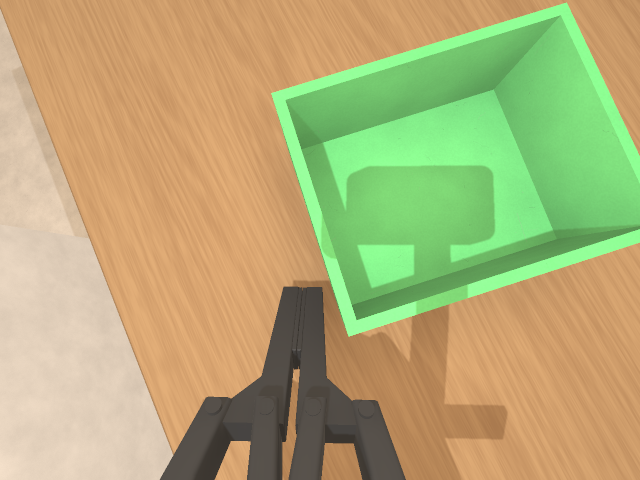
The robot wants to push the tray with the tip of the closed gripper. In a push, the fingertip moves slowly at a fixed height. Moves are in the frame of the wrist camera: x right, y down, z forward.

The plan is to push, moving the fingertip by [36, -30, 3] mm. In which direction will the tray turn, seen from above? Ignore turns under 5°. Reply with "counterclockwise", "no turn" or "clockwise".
no turn
